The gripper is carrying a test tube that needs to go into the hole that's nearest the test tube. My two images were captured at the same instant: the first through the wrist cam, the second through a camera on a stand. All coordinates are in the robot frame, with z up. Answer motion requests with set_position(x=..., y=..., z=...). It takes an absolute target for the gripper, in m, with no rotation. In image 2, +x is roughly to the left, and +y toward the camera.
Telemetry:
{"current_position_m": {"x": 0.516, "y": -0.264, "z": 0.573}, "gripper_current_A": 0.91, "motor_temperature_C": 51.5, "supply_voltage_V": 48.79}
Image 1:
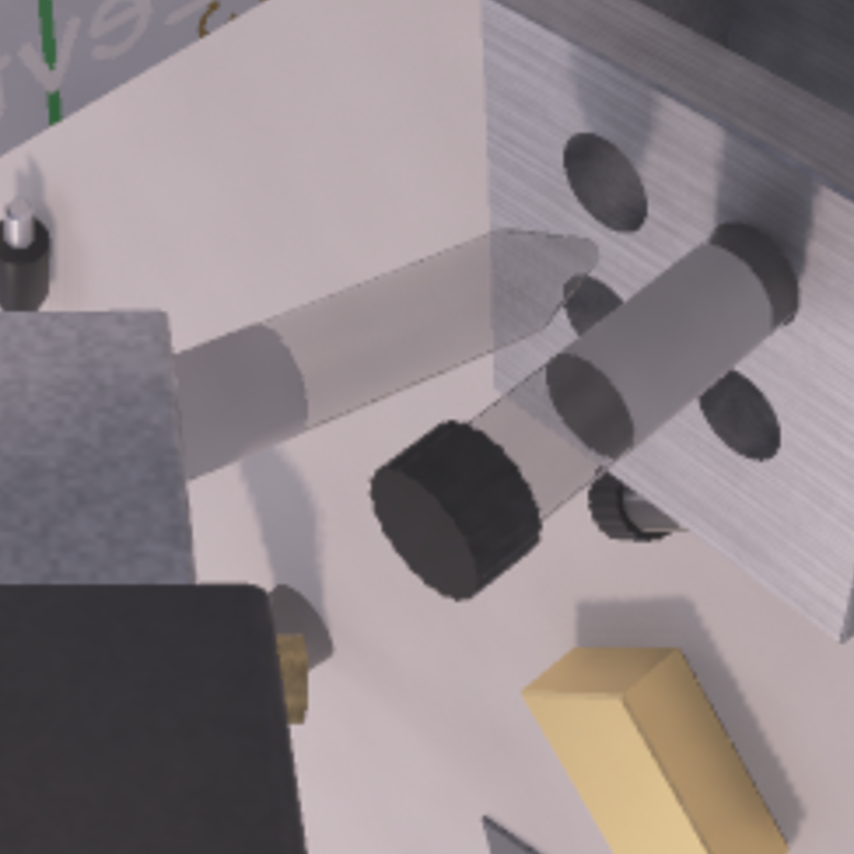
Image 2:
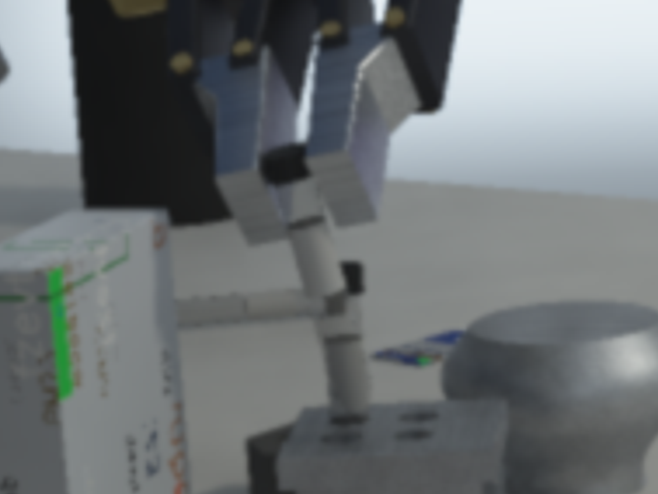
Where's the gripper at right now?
{"x": 0.516, "y": -0.264, "z": 0.573}
